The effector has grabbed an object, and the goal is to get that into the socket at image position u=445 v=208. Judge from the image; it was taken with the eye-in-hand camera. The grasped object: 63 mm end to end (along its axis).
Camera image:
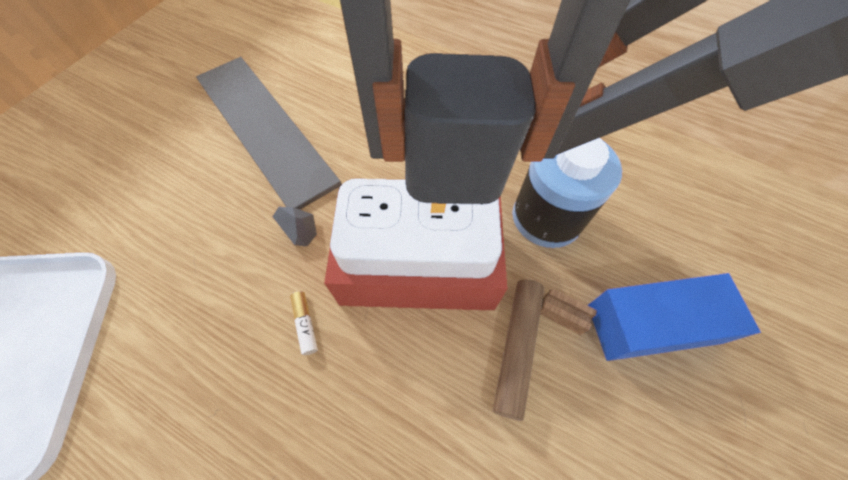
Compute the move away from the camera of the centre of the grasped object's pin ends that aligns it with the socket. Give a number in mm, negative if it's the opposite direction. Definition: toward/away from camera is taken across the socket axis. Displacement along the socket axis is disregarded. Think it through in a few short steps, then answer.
Bottom at (448, 200), socket at (445, 208)
Gap along the axis ≈ 57.5 mm
Pushed straight in, it lands at (442, 254)
Its miss has a component of 46.2 px nearer to the camera
Scale that way ≈ 1.48 px/mm
Offset = 46.2 / 1.48 = 31.2 mm
Answer: 31.2
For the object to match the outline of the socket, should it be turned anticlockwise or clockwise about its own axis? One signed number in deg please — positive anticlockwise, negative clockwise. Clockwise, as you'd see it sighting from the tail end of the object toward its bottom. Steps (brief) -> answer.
Across its bottom, its midline runs from (430, 199) to (467, 200)
Matched to the socket, that would run from (430, 199) to (467, 201)
So it's rolled about 2° anticlockwise
Answer: -2
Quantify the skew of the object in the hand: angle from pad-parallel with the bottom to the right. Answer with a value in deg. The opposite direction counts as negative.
-2
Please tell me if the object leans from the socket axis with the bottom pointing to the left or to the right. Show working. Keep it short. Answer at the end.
Bottom at (448, 200)
50 mm back along its center line: (464, 116)
If it were straight, that would be at (457, 116)
The difference has a component of 6.8 px to the right
At about 3.09 px/mm, that's 6.8 / 3.09 = 2.2 mm
Its tail end leans asin(2.2 / 50) = 3° that way, so its bottom points to the left
Answer: left
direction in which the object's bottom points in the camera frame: [-0.04, 0.45, 0.89]
